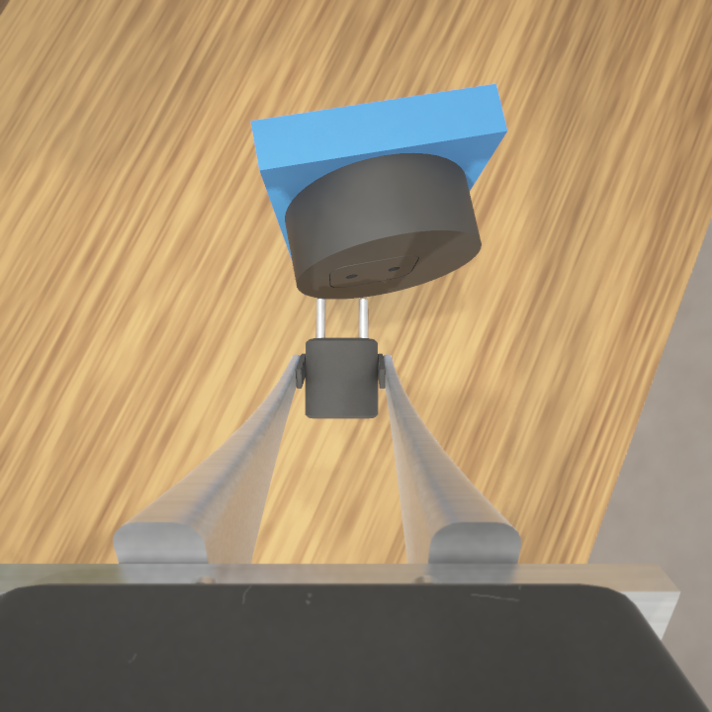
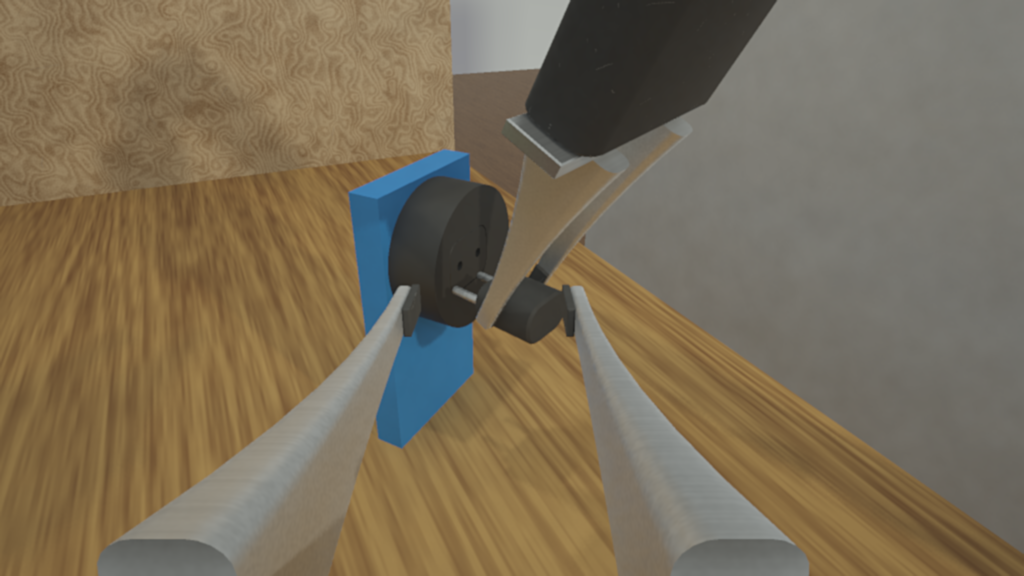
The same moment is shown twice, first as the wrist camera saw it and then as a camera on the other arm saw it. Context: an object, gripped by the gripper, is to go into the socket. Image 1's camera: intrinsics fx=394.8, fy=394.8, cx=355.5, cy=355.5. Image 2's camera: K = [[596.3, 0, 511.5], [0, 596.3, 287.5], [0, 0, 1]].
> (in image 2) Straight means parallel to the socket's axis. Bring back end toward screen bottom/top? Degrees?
Toward screen top, 7°
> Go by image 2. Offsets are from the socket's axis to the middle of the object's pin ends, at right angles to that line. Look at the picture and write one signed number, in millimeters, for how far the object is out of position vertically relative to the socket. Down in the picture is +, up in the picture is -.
+12.4 mm
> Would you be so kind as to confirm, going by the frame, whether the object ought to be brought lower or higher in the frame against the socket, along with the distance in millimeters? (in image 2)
Higher, 12.4 mm
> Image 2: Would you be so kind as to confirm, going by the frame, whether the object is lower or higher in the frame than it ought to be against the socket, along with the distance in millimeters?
Lower, 12.4 mm
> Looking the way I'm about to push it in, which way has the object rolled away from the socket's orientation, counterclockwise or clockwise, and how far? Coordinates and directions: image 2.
Counterclockwise, 2°.
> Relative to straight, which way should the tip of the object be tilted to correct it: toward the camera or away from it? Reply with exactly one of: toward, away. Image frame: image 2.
toward
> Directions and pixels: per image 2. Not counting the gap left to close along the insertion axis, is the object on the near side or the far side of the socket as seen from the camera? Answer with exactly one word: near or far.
near
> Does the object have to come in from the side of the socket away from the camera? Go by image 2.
No
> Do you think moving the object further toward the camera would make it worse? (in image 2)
Yes
